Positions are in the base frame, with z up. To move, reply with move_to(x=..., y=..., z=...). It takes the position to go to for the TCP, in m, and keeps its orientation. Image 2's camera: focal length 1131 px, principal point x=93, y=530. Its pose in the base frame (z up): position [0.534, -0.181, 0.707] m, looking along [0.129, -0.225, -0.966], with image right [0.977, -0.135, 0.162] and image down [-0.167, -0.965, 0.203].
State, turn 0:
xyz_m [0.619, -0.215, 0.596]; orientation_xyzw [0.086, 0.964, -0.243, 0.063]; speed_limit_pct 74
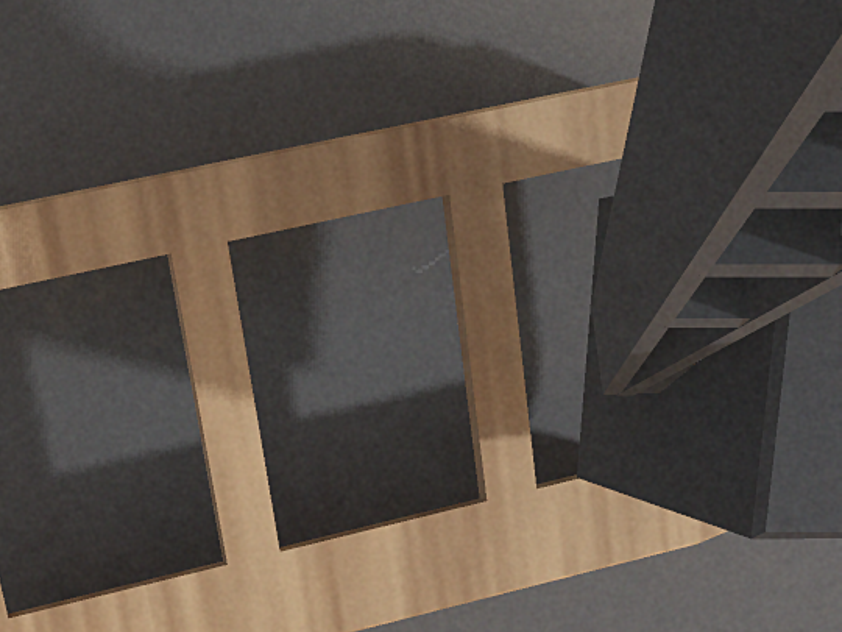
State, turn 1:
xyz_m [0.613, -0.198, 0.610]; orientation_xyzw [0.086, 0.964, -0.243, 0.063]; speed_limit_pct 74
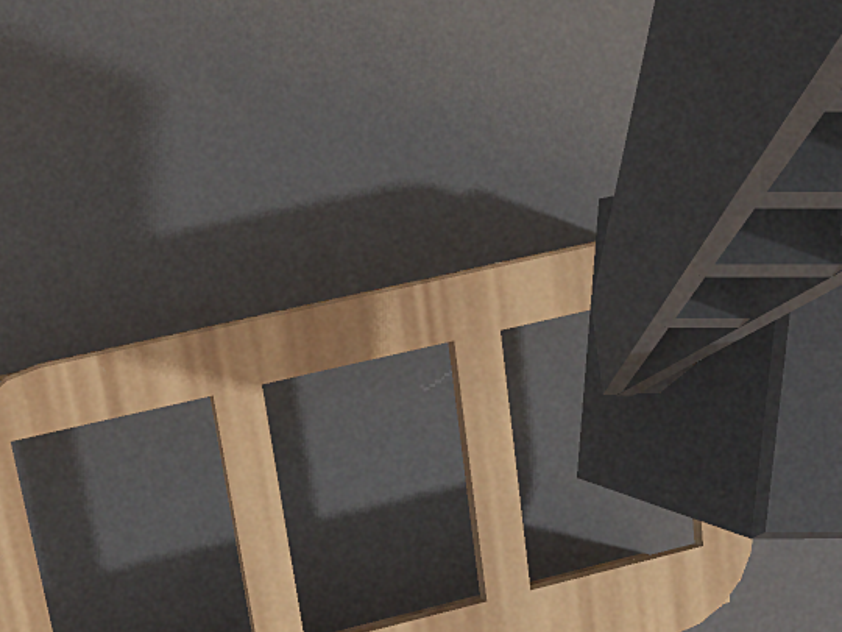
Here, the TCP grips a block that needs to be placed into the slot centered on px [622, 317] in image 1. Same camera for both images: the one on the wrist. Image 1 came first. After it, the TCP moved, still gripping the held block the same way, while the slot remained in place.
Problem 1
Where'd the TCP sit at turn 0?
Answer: [0.619, -0.215, 0.596]
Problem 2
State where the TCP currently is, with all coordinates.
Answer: [0.613, -0.198, 0.610]
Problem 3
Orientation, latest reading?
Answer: [0.086, 0.964, -0.243, 0.063]
